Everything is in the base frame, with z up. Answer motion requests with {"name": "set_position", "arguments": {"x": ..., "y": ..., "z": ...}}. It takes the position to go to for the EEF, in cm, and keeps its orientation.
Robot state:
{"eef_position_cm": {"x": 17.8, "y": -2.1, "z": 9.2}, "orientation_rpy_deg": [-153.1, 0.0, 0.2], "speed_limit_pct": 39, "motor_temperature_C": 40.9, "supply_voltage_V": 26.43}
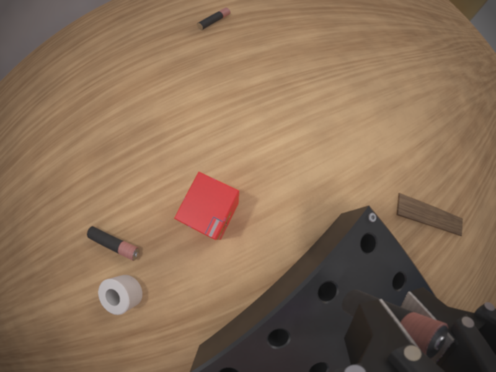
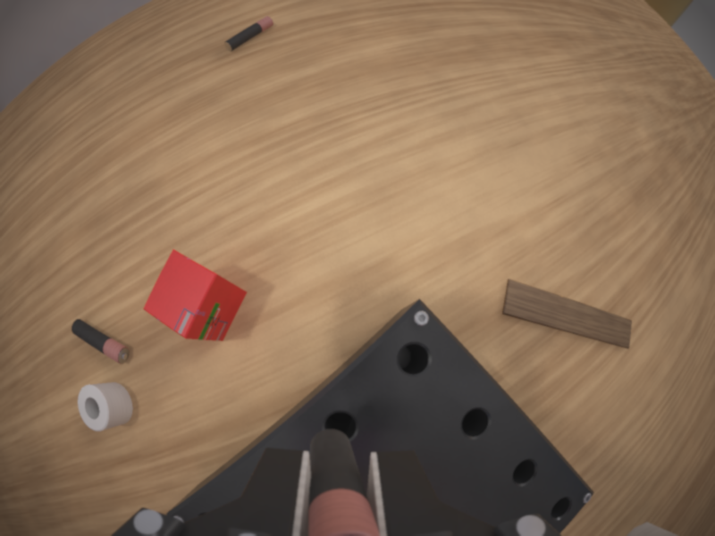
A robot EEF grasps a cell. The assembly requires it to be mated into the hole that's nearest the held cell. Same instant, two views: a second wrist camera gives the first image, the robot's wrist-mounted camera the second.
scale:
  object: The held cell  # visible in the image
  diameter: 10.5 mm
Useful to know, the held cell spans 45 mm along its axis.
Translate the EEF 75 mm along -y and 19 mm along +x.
{"name": "set_position", "arguments": {"x": 19.7, "y": -9.6, "z": 9.2}}
